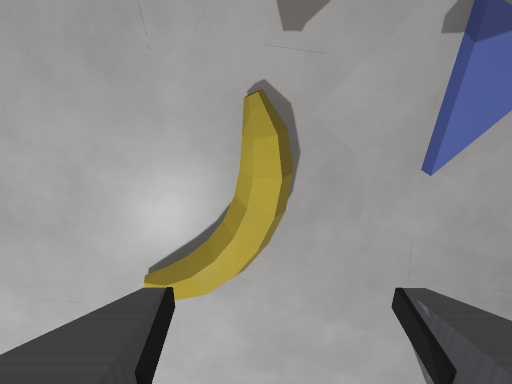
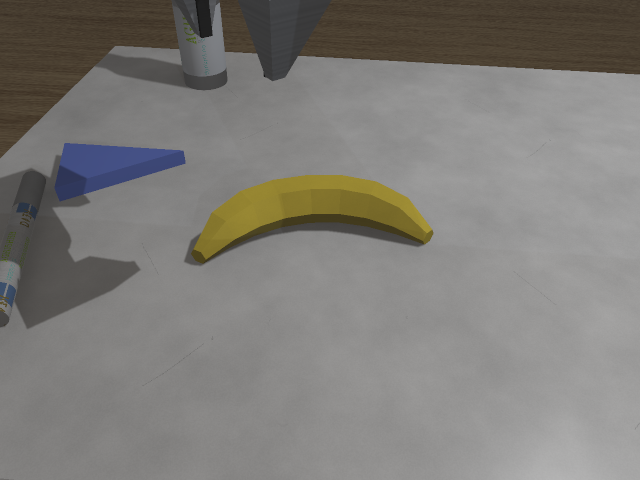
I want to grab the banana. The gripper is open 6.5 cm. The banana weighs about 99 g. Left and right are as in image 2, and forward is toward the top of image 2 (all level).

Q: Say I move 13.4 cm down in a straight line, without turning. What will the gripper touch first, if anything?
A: The table
